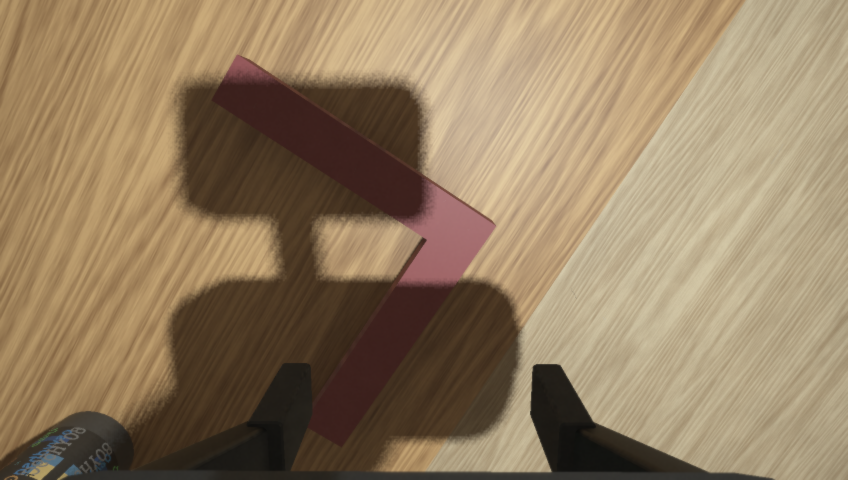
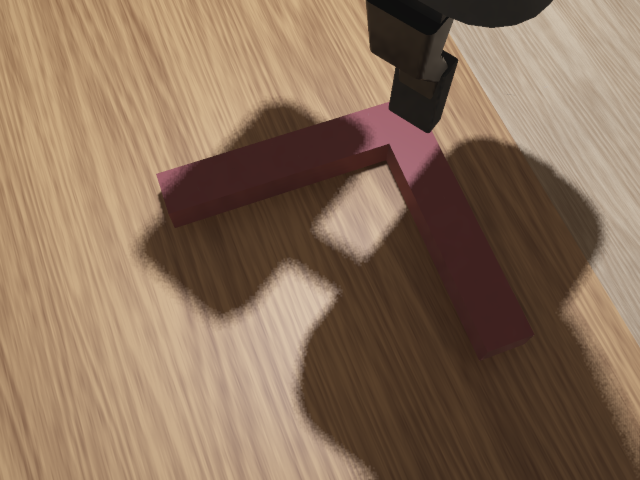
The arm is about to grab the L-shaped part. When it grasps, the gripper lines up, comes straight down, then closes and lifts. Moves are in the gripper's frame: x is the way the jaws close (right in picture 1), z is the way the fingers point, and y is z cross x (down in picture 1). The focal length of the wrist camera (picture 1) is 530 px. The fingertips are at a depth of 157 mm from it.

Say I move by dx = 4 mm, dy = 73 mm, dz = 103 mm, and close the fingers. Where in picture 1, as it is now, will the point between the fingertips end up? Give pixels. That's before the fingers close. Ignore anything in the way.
(429, 424)

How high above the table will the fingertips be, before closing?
10 mm

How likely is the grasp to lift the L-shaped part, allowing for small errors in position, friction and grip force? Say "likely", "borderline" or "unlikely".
unlikely

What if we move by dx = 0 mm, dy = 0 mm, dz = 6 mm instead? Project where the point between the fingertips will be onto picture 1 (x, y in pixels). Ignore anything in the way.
(421, 380)

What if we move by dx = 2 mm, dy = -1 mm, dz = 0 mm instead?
(428, 386)

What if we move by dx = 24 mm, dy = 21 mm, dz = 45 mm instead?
(483, 383)

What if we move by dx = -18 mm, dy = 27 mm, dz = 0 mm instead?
(362, 470)

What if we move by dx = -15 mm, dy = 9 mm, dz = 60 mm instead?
(385, 339)

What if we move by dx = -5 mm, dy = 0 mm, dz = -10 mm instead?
(404, 406)

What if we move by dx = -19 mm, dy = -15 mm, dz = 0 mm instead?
(356, 342)
